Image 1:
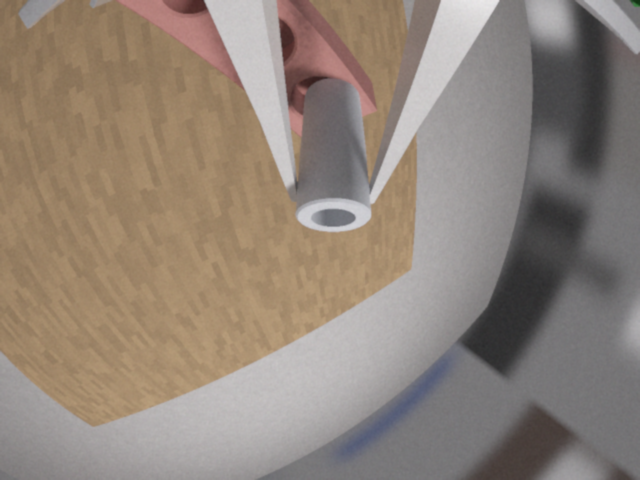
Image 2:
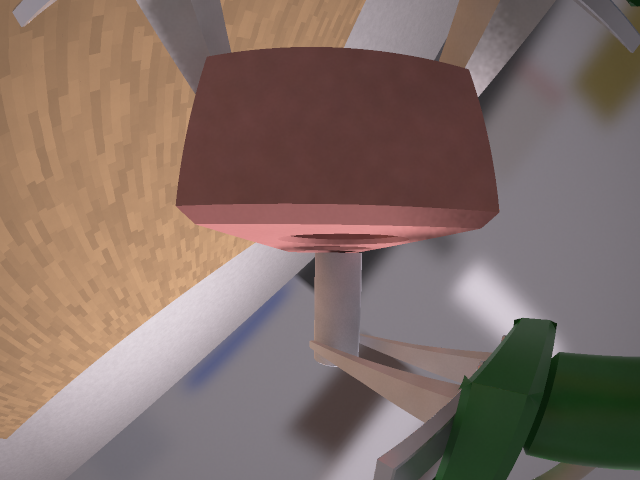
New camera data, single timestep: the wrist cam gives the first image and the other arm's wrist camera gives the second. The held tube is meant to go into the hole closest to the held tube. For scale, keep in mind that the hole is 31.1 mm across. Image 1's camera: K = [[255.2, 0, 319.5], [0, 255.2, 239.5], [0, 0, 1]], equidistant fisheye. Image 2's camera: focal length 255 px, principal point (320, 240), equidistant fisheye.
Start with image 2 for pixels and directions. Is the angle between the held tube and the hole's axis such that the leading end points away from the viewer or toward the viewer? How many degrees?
2° toward

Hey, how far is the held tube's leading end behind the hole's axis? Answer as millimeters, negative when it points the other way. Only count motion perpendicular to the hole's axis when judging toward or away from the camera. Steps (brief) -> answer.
Image 2: leading end at (338, 252), hole at (328, 251)
Image 1: leading end at (332, 100), hole at (318, 101)
Let g be the gap along the axis, d the offset away from image 2's camera, and s the offset to the right in image 2
s ≈ 6.6 mm
In image 2 it looks 0.7 mm out along the axis: 1.0 g + 0.03 d = 0.7
In image 1 it looks 7.1 mm across the axis (right is positive): 0.67 d + 0.74 s = 7.1
Solving: g = 0.6 mm, d = 3.3 mm
Answer: 3.3

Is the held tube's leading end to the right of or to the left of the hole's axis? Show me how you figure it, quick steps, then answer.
Leading end at (338, 252), hole at (328, 251)
Gap along the axis ≈ 0.6 mm
Pushed straight in, it lands at (338, 251)
Its miss has a component of 10.5 px to the right
Scale that way ≈ 1.61 px/mm
Offset = 10.5 / 1.61 = 6.5 mm
Answer: right

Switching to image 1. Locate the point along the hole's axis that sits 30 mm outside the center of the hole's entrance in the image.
(316, 139)

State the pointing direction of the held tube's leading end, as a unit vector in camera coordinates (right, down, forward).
[0.02, -0.94, 0.33]

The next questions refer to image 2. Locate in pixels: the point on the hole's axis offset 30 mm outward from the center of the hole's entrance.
(327, 299)

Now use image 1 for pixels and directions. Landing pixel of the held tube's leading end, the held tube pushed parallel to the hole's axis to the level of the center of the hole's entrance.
(332, 99)
